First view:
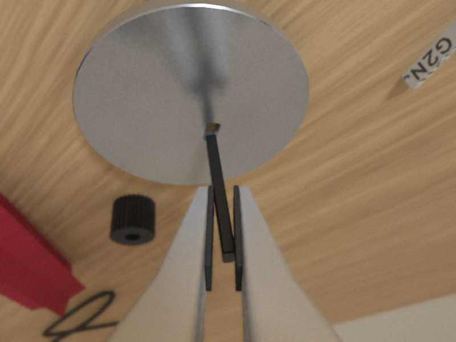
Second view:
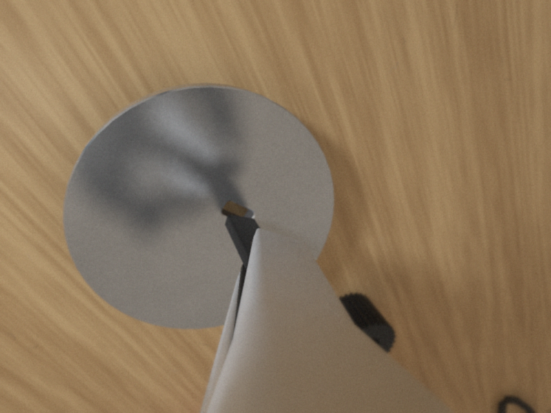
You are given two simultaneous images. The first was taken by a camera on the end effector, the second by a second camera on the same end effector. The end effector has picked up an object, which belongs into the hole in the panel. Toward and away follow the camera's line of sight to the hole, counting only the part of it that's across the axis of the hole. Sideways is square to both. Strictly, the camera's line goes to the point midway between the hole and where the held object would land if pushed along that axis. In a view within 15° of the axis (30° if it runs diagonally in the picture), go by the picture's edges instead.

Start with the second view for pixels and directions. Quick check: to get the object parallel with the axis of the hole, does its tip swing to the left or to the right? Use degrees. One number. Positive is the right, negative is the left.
+1.7
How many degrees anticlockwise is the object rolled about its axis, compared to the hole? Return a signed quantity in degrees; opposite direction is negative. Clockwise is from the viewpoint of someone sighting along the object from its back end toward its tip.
+14.6
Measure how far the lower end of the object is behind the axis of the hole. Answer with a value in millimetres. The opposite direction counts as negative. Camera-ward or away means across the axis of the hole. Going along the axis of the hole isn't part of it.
+0.1
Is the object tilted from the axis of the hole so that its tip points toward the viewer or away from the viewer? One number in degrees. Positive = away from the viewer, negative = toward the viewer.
+0.1
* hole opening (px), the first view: (211, 133)
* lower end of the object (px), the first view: (211, 141)
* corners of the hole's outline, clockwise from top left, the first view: (207, 123), (220, 124), (214, 142), (202, 141)
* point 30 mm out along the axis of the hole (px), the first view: (222, 212)
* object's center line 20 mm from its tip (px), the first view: (219, 194)
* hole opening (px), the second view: (238, 213)
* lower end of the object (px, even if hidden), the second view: (239, 221)
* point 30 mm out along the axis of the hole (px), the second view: (269, 276)
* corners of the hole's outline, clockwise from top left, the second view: (228, 200), (255, 212), (247, 225), (220, 214)
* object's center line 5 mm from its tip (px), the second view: (244, 230)
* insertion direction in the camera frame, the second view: [-0.29, -0.41, 0.87]
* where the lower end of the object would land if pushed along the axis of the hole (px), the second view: (236, 214)
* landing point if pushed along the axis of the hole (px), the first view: (209, 132)
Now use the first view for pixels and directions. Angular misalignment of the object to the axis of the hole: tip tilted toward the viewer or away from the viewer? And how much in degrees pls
1.3° toward
